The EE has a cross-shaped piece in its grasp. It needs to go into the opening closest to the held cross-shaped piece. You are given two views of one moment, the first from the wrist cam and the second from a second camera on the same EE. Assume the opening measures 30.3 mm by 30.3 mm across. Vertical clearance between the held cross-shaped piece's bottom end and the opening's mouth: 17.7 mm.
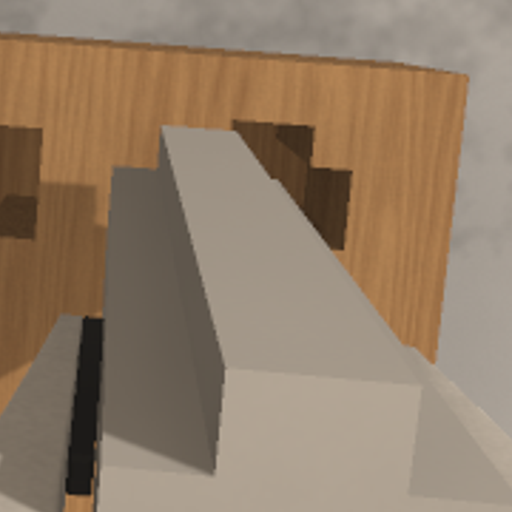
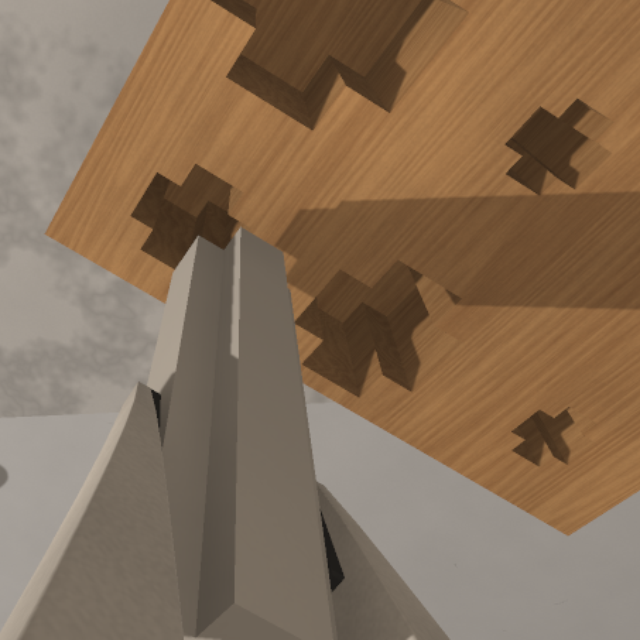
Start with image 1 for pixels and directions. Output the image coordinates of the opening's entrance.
(265, 203)
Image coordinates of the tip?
(191, 208)
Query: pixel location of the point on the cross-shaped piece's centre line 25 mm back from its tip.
(202, 247)
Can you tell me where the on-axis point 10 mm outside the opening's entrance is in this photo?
(273, 214)
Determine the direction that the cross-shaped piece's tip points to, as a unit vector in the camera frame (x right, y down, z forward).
[0.06, -0.14, 0.99]
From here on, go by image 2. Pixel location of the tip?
(230, 281)
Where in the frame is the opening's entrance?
(189, 222)
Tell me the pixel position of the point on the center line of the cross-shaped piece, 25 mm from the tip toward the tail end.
(228, 328)
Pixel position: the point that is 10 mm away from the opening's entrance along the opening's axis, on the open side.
(186, 236)
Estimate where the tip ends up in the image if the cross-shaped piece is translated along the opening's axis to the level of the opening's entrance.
(233, 252)
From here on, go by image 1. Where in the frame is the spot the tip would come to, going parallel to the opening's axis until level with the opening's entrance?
(184, 190)
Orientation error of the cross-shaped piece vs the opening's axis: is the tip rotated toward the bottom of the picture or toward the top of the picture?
up
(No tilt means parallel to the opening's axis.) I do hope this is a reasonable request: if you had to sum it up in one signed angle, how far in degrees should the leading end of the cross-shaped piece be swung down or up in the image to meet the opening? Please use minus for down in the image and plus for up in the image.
-2°
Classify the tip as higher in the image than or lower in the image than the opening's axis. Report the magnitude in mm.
higher, 2 mm
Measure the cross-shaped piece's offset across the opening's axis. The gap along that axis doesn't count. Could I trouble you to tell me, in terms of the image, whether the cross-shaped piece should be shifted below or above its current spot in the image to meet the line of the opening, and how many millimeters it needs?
Below, 2 mm
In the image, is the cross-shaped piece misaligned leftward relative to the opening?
Yes
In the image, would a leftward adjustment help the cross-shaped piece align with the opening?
No
